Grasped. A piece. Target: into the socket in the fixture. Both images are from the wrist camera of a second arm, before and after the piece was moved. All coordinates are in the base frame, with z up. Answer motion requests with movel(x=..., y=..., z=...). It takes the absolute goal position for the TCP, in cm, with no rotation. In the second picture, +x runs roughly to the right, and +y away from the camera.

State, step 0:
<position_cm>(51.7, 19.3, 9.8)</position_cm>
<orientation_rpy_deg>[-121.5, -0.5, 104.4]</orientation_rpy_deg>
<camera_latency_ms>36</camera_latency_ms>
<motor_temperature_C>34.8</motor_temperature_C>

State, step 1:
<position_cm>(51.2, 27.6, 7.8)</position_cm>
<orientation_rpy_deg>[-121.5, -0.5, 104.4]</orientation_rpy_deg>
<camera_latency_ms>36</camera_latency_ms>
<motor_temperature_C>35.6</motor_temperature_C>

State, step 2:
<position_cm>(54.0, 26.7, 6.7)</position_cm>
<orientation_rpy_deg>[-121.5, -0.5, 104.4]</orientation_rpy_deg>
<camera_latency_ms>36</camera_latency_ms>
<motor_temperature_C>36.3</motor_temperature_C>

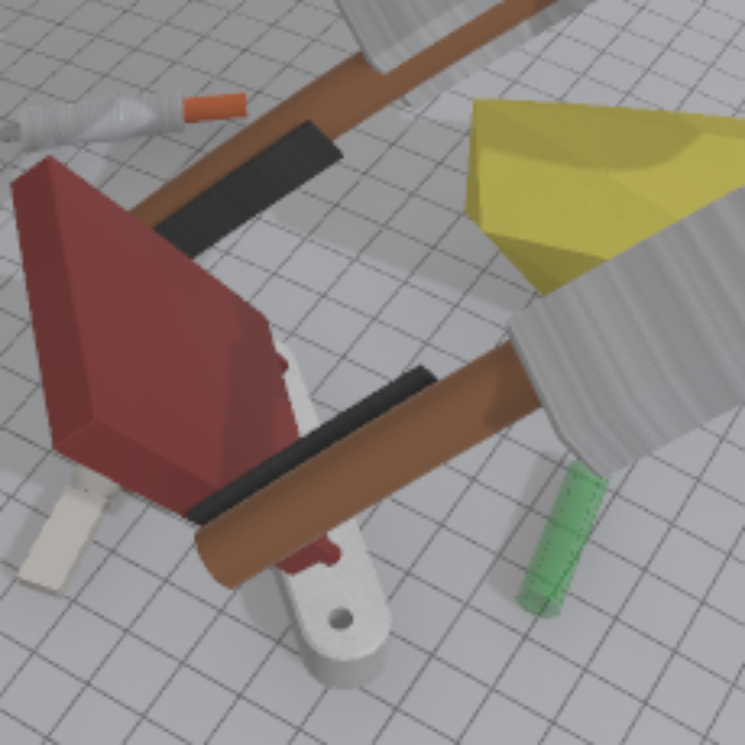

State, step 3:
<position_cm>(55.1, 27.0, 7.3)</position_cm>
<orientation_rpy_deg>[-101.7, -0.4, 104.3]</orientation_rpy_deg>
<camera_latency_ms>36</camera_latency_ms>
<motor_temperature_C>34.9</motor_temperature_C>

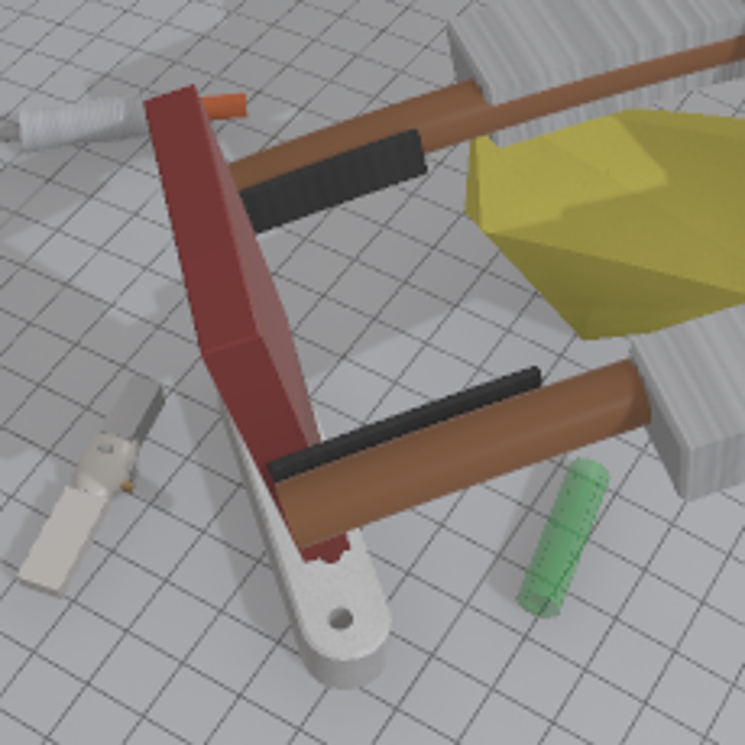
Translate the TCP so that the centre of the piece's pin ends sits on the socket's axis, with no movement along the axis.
movel(x=55.1, y=27.0, z=7.3)

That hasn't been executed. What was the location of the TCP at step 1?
(51.2, 27.6, 7.8)

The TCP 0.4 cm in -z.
movel(x=55.1, y=27.0, z=6.9)
